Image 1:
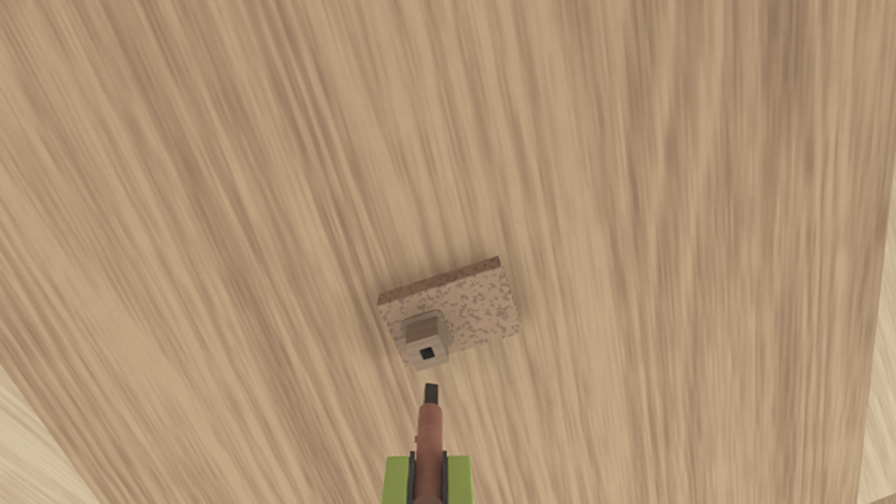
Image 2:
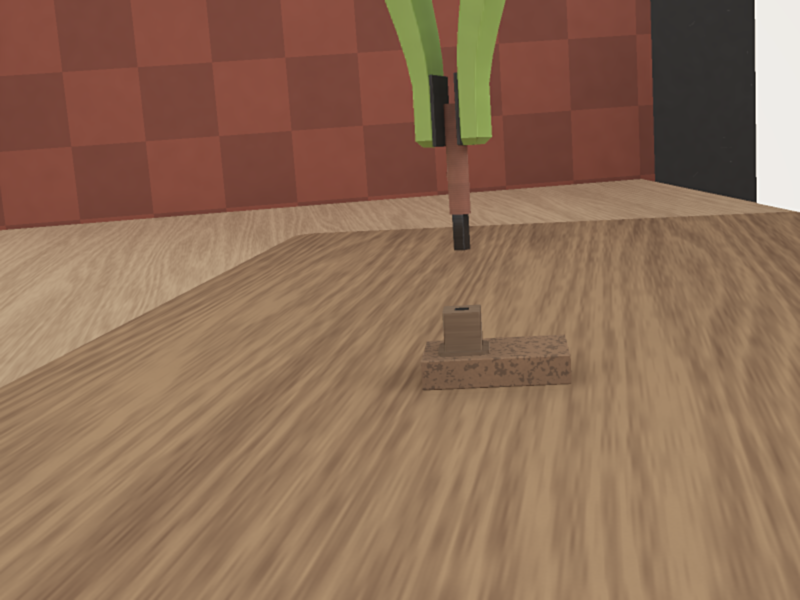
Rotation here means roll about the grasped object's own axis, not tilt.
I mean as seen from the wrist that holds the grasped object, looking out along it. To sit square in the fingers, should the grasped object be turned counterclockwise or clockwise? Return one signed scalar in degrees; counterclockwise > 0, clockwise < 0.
10
